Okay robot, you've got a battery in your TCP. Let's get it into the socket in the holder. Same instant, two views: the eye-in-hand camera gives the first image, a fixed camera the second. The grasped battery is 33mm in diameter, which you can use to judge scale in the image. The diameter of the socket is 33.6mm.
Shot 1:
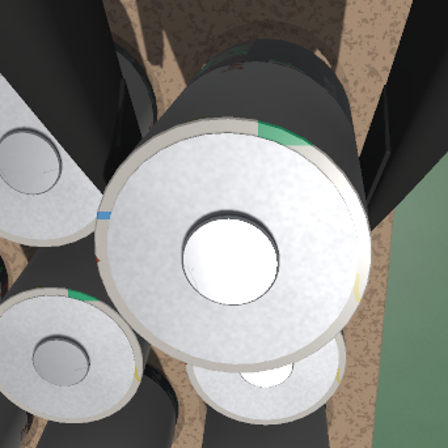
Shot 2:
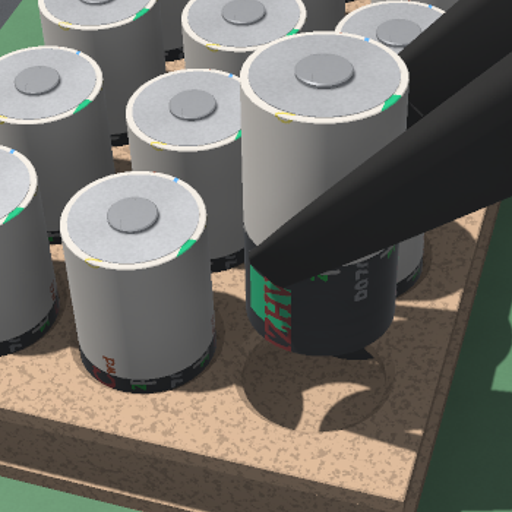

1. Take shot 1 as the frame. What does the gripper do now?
Tilt the battery's rear end 3.6° right, pivoting on its leading end. Shift the battery 2 mm down in the image. Then guide it straight in.
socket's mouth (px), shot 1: (266, 111)
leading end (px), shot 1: (266, 128)
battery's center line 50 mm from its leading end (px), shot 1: (240, 224)
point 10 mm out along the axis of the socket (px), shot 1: (266, 122)
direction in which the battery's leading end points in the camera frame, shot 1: [0.09, -0.48, 0.87]
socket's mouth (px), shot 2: (313, 370)
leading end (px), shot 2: (320, 305)
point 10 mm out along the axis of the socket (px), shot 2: (313, 341)
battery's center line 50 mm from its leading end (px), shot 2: (323, 120)
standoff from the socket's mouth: 22 mm
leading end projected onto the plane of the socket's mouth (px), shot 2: (320, 372)
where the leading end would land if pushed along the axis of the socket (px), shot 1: (266, 103)
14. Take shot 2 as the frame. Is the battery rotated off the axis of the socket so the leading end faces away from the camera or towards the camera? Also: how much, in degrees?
towards, 3.5°
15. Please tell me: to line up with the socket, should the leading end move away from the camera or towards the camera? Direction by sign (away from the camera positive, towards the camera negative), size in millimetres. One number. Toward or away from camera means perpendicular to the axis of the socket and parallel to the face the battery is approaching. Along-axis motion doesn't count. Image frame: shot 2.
0
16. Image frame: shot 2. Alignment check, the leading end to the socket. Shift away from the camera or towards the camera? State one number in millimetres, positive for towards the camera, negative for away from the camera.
0
